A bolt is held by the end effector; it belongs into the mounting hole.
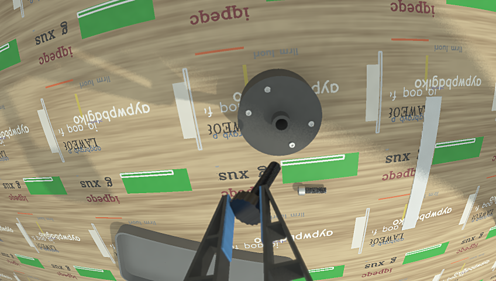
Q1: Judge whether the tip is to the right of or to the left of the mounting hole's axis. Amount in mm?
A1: 8.3 mm left

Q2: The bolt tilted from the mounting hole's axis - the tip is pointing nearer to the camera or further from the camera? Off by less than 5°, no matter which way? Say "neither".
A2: neither

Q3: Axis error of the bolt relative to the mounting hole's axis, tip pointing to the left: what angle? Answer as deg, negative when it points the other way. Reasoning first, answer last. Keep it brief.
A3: Tip at (275, 166)
30 mm back along its center line: (254, 197)
If it were straight, that would be at (278, 195)
The difference has a component of 24.6 px to the left
At about 1.87 px/mm, that's 24.6 / 1.87 = 13.2 mm
Its tail end leans asin(13.2 / 30) = 26° that way, so its tip points to the right
Final answer: -26

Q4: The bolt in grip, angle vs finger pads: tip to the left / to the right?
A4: right

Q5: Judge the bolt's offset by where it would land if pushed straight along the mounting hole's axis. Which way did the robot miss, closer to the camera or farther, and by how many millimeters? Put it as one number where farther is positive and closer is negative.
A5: +15.9 mm

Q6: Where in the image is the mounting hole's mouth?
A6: (281, 124)

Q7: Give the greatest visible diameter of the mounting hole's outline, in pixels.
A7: 13

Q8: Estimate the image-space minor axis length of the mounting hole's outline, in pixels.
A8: 12

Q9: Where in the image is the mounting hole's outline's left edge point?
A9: (275, 125)

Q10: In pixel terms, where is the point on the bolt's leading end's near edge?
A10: (274, 161)

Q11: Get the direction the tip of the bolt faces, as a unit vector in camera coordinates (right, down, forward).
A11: [0.44, -0.51, 0.74]

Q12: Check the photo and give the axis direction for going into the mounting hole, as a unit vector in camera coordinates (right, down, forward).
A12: [0.03, -0.42, 0.91]

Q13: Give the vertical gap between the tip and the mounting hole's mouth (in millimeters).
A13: 26.3

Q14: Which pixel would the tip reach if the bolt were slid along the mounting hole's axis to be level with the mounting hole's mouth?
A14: (273, 147)
